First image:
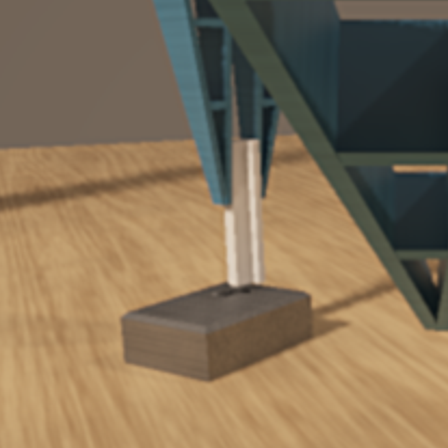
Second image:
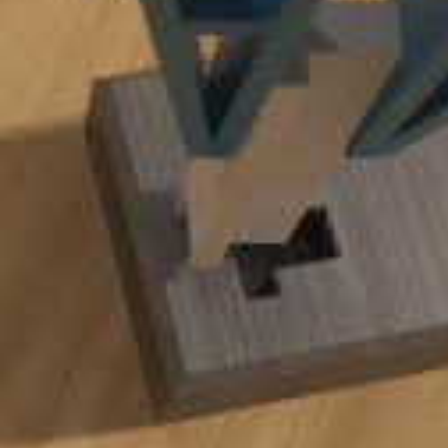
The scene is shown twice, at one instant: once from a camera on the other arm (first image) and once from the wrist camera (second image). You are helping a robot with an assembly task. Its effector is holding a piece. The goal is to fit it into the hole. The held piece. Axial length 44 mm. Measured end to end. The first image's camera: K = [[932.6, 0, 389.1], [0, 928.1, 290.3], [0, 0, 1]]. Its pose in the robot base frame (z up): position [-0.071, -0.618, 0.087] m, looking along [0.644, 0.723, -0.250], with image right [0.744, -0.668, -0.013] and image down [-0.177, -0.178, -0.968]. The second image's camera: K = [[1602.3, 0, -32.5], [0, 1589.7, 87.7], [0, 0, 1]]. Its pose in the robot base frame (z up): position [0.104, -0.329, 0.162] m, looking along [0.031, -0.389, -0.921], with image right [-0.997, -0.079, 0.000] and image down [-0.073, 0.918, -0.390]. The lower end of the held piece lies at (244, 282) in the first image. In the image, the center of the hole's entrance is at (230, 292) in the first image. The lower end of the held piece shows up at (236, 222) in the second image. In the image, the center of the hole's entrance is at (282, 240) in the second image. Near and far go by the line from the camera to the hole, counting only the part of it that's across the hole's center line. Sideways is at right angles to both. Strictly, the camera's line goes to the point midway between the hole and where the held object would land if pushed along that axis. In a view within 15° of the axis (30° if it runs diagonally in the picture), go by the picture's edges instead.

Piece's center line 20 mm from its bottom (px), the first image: (241, 219)
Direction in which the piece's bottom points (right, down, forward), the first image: [0.01, 0.97, 0.25]
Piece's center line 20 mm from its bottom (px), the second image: (273, 147)
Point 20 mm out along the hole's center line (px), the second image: (325, 169)
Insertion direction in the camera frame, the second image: [0.00, 0.39, 0.92]
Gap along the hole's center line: 0.0024 m
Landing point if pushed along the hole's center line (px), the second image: (232, 230)
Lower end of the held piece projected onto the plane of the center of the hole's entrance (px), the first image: (245, 289)
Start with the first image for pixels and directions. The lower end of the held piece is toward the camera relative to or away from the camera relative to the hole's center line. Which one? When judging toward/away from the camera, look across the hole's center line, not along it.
Away
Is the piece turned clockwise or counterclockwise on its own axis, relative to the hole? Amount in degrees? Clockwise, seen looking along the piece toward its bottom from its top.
Clockwise, 11°
